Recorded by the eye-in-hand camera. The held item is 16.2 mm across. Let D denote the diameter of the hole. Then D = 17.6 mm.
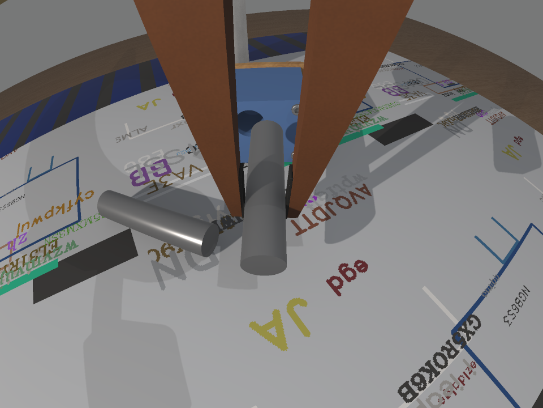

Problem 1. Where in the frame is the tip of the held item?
(267, 133)

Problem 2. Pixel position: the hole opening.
(249, 123)

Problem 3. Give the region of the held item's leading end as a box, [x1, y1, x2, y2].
[251, 120, 283, 145]

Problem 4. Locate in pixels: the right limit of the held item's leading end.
(282, 134)

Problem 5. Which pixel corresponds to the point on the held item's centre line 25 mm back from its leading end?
(266, 167)

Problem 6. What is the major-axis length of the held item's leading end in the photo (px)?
32

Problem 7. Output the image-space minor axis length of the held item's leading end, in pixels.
25

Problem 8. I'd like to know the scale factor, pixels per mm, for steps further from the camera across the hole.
1.5

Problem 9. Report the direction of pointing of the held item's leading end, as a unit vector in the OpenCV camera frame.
[0.01, -0.79, 0.61]

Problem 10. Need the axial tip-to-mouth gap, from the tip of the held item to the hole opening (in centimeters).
1.90

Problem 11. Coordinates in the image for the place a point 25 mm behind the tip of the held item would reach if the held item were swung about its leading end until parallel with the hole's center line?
(265, 163)

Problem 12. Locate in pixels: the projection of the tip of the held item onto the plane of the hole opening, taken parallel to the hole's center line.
(268, 115)

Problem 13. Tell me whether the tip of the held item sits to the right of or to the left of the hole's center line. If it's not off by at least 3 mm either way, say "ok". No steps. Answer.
right

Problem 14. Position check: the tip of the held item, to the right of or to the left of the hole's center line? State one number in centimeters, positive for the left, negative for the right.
-0.99

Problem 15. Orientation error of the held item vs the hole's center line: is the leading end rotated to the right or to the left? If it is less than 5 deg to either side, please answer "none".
none

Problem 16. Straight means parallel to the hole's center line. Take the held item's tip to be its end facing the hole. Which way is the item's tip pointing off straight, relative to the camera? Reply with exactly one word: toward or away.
toward

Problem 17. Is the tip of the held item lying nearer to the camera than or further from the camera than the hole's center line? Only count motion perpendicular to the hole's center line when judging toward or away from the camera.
nearer

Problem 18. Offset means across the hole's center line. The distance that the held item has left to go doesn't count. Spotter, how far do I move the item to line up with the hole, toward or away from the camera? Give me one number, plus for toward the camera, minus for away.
-6.7 mm

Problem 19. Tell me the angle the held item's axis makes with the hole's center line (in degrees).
6

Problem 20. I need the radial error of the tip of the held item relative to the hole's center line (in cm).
1.19
